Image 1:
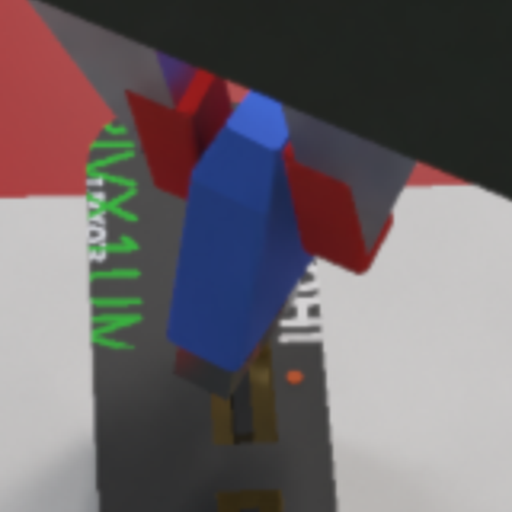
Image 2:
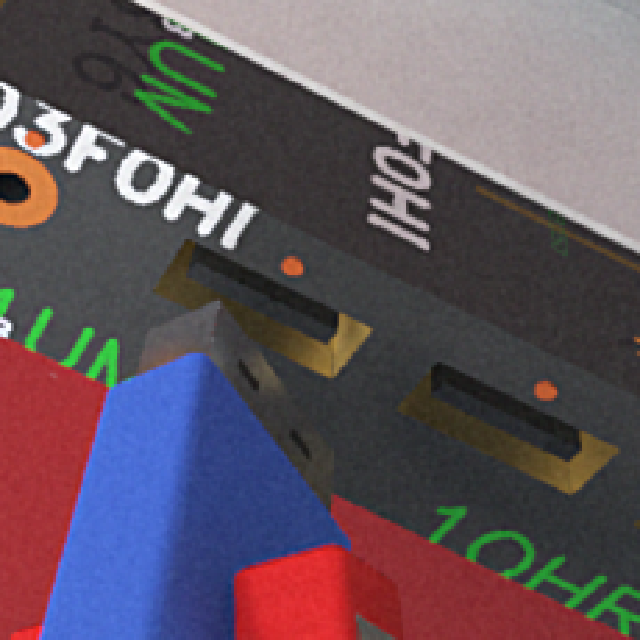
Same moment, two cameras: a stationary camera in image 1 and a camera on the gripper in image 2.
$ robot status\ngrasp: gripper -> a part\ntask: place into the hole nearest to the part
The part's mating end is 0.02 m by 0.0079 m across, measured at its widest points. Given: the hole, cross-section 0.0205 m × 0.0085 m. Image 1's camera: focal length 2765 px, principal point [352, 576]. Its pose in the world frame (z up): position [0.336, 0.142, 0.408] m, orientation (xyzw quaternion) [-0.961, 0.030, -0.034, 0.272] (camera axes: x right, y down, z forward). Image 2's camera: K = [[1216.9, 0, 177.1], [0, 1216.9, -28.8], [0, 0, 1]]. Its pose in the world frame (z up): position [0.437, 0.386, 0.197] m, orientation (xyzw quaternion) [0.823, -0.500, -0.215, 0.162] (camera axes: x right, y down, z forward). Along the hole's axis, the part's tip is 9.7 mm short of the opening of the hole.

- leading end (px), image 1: [236, 335]
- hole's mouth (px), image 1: [241, 380]
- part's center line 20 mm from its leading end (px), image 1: [254, 239]
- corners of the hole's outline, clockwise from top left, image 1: [205, 319], [268, 317], [278, 442], [213, 444]
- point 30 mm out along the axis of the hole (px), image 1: [245, 238]
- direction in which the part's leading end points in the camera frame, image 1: [-0.15, 0.52, 0.84]
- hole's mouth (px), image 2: [261, 309]
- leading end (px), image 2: [242, 390]
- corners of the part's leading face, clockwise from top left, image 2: [147, 329], [219, 297], [334, 450], [263, 477]
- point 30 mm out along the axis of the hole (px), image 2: [210, 584]
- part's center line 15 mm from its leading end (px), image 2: [223, 521]
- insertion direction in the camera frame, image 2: [0.19, -0.48, 0.86]
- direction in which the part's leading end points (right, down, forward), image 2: [0.15, -0.40, 0.90]
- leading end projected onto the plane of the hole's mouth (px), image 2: [256, 314]
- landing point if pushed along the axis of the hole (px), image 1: [235, 379]
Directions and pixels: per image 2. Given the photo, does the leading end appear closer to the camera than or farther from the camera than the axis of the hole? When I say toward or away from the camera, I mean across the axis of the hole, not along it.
farther
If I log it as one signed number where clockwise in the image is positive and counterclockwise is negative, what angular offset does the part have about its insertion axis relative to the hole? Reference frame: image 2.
31°
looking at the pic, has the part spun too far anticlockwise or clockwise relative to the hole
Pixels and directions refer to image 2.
clockwise
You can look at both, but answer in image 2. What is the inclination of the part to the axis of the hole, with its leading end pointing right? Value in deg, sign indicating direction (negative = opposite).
-2
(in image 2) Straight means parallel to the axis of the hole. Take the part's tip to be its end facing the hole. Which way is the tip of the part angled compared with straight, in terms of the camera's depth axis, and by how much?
Away from the camera, 5°
